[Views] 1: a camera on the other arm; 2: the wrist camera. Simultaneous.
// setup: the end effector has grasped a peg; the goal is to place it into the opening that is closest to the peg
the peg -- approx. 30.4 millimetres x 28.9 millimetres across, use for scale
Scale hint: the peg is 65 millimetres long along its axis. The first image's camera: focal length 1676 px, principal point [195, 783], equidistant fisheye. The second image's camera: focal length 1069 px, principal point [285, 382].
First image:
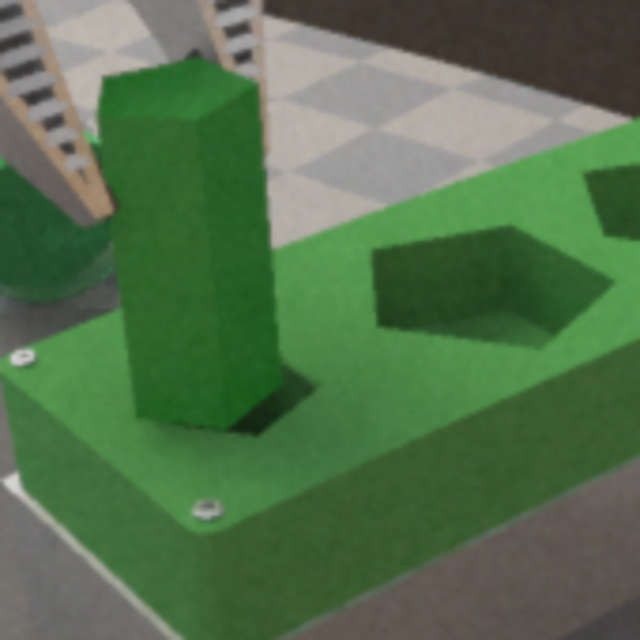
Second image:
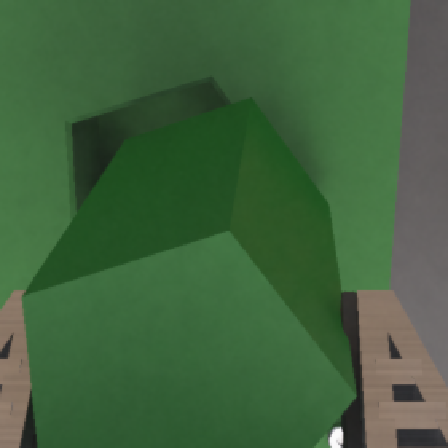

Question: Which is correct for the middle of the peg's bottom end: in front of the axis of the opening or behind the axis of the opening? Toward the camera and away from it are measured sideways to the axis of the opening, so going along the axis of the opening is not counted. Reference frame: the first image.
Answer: in front
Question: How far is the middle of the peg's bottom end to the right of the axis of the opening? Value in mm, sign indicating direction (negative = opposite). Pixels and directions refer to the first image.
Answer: -5.9
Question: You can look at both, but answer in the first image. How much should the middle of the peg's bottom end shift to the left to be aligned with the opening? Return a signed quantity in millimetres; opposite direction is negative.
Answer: -5.9
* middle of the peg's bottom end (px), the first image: [202, 388]
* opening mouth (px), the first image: [231, 388]
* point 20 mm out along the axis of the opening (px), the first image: [223, 304]
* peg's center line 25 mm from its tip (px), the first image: [190, 280]
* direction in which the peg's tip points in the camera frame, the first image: [0.09, 0.69, 0.72]
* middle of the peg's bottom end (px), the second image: [218, 204]
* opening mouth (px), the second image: [172, 199]
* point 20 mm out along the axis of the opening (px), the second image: [157, 238]
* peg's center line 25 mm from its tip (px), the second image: [207, 257]
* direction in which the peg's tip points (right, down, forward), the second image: [0.00, -0.41, 0.91]
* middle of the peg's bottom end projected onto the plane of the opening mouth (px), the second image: [220, 198]
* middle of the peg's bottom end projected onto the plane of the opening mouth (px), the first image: [203, 401]
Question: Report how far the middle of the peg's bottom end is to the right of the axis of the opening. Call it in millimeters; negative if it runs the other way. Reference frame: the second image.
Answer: 6.6
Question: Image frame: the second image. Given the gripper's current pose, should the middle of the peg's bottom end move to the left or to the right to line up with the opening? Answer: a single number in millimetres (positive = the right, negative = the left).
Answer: -6.6
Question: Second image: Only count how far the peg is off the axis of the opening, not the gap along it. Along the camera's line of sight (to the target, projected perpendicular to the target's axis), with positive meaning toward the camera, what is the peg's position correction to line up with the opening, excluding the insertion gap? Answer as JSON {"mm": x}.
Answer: {"mm": -2.2}
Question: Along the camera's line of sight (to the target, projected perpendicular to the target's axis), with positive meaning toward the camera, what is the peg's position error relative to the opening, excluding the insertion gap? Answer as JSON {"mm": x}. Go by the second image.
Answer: {"mm": 2.2}
